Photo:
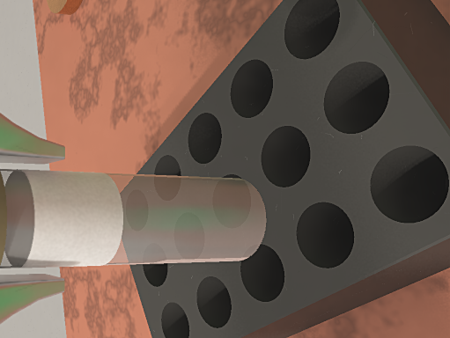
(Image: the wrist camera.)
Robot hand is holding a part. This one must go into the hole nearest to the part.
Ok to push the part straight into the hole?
Not yet. Swing the part's tail end 2.1° toward the bottom of the picture, pivoting on its tip. Move the part 8.5 mm toward the top of the picture and 0.7 mm to the near side. Then slide it straight in.
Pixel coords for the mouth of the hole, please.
[406, 184]
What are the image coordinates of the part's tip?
[237, 219]
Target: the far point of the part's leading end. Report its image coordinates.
[211, 219]
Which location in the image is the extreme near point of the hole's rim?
[449, 182]
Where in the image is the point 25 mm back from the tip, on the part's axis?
[156, 219]
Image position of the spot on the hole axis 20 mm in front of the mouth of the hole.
[359, 185]
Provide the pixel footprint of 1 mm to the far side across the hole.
3.3
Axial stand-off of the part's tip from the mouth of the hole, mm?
64.6 mm
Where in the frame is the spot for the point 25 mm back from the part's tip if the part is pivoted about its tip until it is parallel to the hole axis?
[156, 223]
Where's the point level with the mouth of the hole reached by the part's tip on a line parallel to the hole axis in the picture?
[405, 212]
